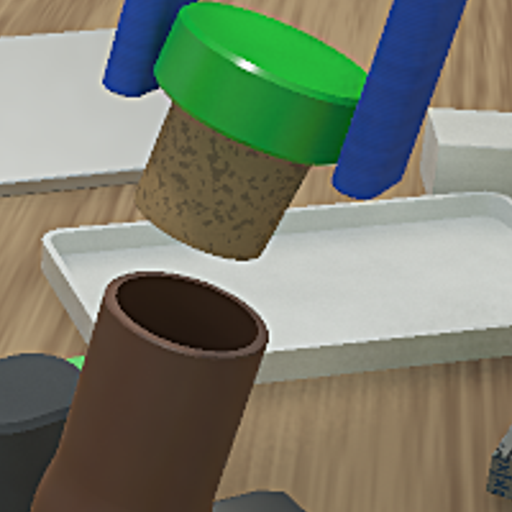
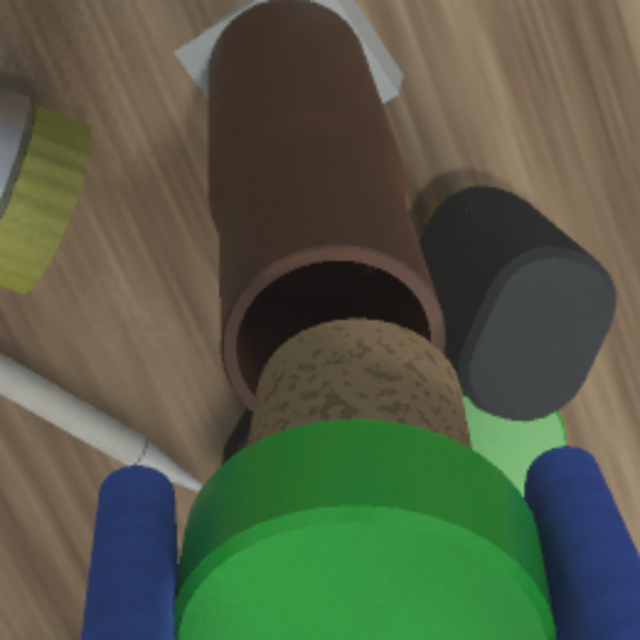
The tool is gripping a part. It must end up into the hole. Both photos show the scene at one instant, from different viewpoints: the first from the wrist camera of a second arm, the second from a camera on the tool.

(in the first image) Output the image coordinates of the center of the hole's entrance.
[187, 312]
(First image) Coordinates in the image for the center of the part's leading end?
[198, 222]
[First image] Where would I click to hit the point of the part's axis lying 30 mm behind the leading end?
[268, 76]
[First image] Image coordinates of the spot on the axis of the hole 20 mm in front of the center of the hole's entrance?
[216, 218]
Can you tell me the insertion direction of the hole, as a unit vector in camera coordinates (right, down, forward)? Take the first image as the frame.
[-0.21, 0.87, 0.44]
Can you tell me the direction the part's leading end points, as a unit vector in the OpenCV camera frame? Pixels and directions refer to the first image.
[-0.35, 0.84, 0.41]
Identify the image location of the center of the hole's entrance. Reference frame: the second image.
[333, 346]
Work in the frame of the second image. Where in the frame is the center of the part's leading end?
[358, 401]
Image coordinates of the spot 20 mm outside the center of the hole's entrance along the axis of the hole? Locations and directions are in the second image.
[349, 438]
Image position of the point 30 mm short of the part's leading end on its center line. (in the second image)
[360, 608]
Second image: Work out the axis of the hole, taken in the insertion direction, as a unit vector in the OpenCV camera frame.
[-0.06, -0.35, 0.94]
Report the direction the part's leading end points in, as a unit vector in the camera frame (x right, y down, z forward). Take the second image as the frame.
[0.05, -0.43, 0.90]
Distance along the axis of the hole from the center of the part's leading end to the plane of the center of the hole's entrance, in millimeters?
20.3 mm
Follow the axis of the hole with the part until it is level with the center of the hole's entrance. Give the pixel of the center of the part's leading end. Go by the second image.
[341, 310]
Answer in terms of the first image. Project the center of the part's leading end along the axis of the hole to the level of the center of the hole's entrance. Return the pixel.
[168, 318]
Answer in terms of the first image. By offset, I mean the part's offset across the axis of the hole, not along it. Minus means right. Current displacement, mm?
2.9 mm
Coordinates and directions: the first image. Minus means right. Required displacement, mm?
-2.9 mm
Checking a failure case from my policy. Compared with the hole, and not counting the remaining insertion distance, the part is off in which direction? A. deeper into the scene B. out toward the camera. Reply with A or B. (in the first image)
B
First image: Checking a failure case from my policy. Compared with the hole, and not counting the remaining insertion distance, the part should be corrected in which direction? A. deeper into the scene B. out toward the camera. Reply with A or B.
A
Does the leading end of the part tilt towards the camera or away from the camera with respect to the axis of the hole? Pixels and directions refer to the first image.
Towards
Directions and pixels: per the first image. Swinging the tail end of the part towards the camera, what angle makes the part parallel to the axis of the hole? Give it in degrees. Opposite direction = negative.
+3
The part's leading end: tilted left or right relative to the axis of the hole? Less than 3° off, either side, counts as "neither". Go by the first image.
Left
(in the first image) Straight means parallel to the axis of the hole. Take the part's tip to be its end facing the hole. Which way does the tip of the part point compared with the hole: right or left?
Left
